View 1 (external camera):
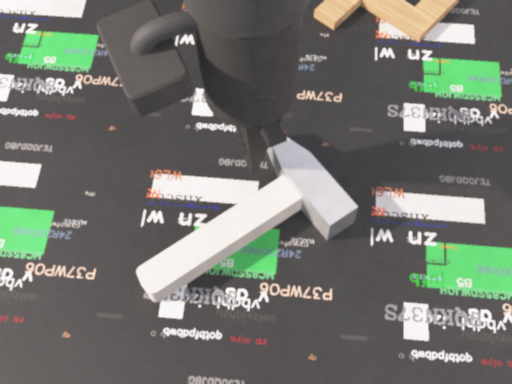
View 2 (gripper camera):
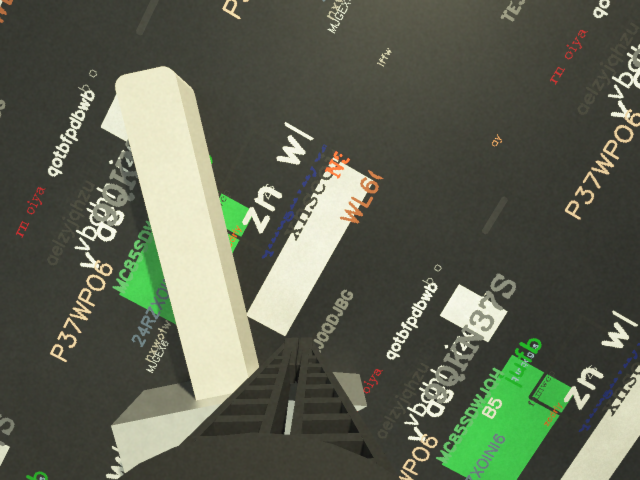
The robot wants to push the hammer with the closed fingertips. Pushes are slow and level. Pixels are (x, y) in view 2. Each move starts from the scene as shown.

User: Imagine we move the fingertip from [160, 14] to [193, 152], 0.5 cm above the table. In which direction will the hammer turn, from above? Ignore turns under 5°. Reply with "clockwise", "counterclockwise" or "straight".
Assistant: straight

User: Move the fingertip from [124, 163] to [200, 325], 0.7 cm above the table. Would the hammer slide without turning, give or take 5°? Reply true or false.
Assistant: false

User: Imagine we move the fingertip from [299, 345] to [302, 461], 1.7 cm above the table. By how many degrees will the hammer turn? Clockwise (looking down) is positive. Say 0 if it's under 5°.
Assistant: 40

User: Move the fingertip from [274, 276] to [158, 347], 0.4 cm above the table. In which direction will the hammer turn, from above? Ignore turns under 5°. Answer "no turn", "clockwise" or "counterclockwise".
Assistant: counterclockwise

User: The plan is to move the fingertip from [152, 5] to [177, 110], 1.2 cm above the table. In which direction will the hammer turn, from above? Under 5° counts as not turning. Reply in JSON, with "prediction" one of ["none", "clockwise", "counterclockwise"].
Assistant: {"prediction": "none"}
